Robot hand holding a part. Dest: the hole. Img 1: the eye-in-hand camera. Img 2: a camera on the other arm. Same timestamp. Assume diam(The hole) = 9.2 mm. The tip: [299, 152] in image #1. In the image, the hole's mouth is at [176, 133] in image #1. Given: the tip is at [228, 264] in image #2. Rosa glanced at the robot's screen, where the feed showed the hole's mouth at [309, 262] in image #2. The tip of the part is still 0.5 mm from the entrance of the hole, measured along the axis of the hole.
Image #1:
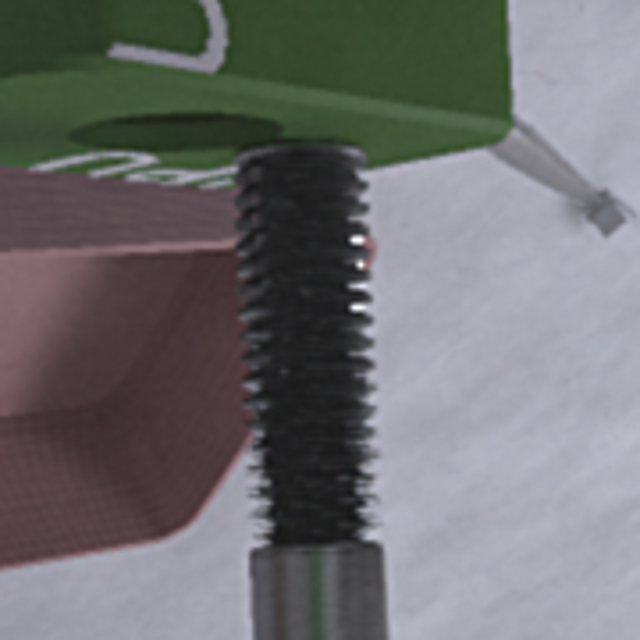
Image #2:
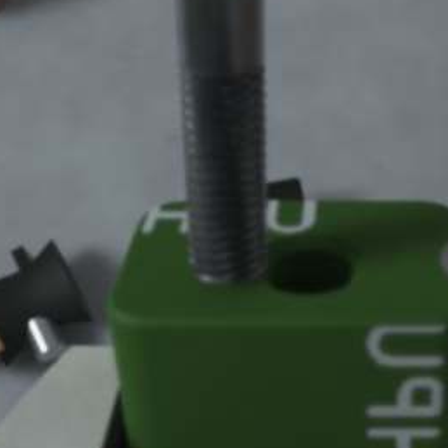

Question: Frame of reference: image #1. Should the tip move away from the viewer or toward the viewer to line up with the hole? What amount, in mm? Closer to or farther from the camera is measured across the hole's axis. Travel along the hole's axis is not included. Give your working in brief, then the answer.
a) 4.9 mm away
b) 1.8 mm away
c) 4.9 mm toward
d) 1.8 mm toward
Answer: Image #1: tip at [299, 152], hole at [176, 133]
Image #2: tip at [228, 264], hole at [309, 262]
Let g be the gap along the axis, d the offset away from image #1's camera, and s the offset to the right in image #1
s ≈ 6.7 mm
In image #1 it looks 1.3 mm out along the axis: 0.98 g + 0.18 d - 0.01 s = 1.3
In image #2 it looks -8.3 mm across the axis (right is positive): -0.66 d - 0.76 s = -8.3
Solving: g = 0.5 mm, d = 4.9 mm
=> c

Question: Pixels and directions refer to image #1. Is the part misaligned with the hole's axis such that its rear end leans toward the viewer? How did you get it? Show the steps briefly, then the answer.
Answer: If it were straight, the part would be seen about 80° from end-on
It's seen about 77° from end-on
Its rear end leans 80 - 77 = 3° toward the viewer, so its tip points away from the viewer
=> yes

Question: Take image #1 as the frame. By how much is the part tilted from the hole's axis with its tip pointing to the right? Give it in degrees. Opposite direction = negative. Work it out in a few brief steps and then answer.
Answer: Tip at [299, 152]
20 mm back along its center line: [314, 502]
If it were straight, that would be at [319, 502]
The difference has a component of 4.8 px to the left
At about 17.51 px/mm, that's 4.8 / 17.51 = 0.3 mm
Its rear end leans asin(0.3 / 20) = 1° that way, so its tip points to the right
=> +1
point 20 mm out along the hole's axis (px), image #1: [198, 500]
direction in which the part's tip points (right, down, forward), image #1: [-0.04, -1.00, 0.02]
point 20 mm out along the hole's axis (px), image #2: [303, 83]
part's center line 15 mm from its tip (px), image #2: [224, 134]
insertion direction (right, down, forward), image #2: [0.00, 0.87, 0.50]
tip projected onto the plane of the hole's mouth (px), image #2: [229, 269]
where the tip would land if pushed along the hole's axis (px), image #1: [298, 143]

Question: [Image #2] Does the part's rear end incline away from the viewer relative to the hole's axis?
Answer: no
